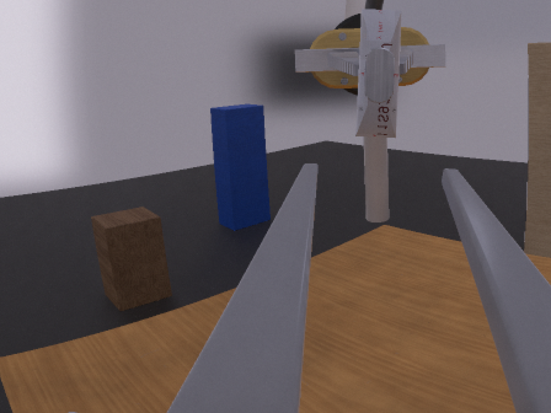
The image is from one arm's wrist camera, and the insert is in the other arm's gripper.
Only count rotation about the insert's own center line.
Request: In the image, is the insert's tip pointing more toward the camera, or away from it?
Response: toward
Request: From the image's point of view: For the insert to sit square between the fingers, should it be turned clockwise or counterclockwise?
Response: counterclockwise
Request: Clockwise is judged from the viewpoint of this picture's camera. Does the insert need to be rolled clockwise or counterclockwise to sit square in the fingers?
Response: counterclockwise
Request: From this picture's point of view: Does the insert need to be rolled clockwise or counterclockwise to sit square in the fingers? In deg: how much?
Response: counterclockwise, 5°
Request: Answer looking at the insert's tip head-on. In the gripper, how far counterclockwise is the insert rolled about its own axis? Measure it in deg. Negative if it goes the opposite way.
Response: -5
